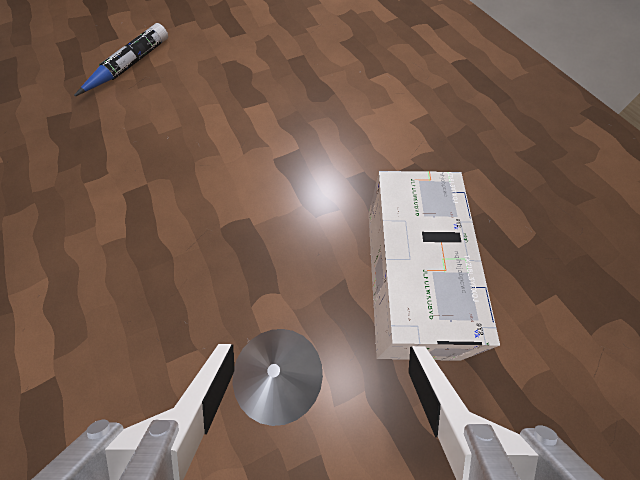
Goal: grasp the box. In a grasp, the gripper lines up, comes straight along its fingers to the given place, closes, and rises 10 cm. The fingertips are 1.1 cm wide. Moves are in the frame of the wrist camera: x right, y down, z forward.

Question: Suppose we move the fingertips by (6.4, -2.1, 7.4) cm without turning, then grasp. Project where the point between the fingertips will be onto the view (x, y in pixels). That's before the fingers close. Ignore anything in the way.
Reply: (428, 278)

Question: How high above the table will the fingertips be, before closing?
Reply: 4.1 cm

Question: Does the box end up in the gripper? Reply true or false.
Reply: true
